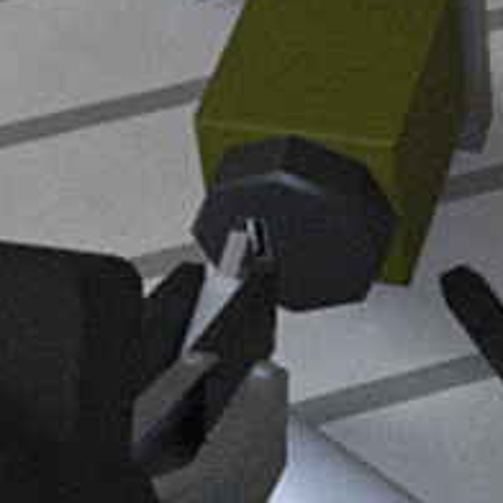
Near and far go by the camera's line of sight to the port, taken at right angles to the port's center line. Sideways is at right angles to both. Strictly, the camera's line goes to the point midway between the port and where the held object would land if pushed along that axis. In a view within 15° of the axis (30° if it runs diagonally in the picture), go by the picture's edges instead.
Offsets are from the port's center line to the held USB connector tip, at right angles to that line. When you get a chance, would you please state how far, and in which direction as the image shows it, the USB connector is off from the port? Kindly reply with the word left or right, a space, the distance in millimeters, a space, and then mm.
left 1.3 mm
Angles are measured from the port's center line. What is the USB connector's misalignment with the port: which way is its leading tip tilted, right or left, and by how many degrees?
Left, 4 degrees
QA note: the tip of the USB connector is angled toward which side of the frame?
Left
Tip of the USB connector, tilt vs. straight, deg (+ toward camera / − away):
11°
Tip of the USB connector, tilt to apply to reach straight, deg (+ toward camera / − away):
-11°
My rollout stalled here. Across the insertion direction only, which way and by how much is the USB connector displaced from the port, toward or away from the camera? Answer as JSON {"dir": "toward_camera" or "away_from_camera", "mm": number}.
{"dir": "toward_camera", "mm": 2.6}
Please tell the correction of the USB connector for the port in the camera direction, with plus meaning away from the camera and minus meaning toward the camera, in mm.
+2.6 mm
